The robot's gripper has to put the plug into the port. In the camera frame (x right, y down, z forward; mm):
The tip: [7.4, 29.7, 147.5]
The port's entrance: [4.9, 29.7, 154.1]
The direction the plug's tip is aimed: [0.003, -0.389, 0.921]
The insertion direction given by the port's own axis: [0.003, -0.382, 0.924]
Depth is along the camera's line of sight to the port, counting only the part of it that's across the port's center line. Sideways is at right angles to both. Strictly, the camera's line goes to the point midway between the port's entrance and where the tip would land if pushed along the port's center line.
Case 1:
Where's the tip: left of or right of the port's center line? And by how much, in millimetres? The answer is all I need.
Right, 2.7 mm
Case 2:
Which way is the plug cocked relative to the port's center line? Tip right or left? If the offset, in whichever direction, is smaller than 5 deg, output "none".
none
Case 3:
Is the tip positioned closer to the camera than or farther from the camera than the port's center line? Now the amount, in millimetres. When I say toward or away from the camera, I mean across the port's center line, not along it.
Closer, 2.3 mm
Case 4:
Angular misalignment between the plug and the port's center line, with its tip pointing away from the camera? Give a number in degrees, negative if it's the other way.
0
